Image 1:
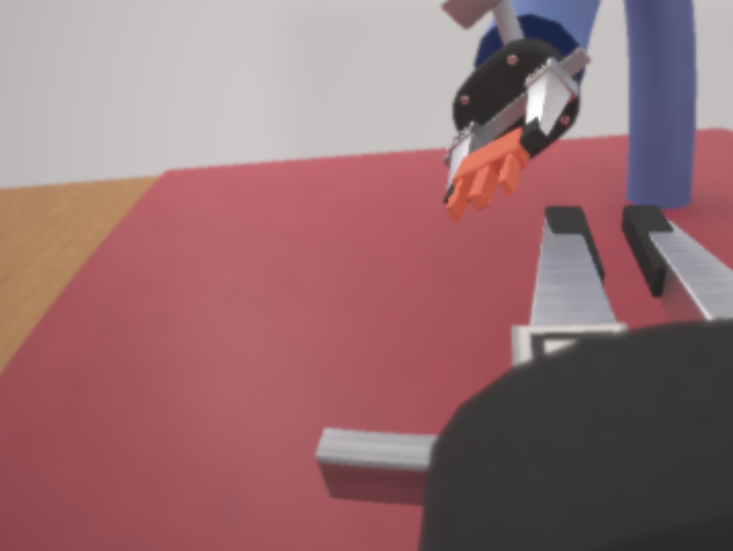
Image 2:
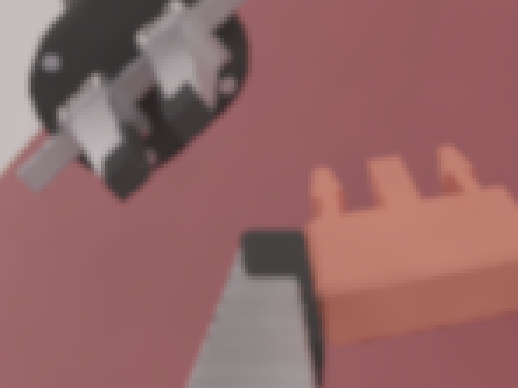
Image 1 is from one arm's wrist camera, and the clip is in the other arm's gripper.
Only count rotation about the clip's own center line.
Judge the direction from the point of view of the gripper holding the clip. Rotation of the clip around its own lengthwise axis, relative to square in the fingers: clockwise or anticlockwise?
anticlockwise
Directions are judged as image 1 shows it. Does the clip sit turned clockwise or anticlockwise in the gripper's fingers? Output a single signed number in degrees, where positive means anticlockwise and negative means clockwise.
-10
